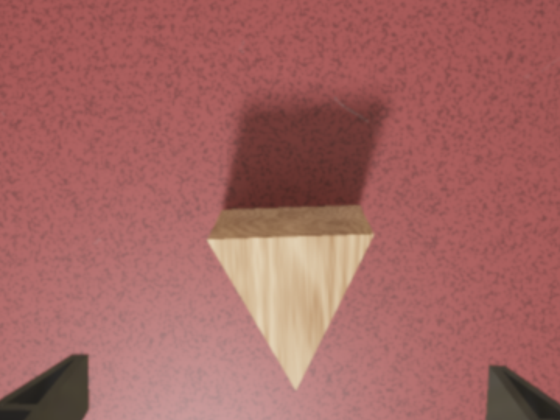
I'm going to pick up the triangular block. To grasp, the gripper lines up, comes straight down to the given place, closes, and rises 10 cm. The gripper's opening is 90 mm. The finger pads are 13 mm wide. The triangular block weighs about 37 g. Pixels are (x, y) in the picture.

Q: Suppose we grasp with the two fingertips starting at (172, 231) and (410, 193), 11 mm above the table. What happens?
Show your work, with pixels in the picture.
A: Way in: clear.
The fingers overlap it by 33 mm from their tips.
Width at the pads: 53 mm
Once gripped, the pads press on it head-on.
Weight: about 37 g
Center of mass: (292, 268), 17 mm horizontally from the middle of where it's gripped
The pads can hold that.
Answer: It's held firmly, and lifts cleanly.
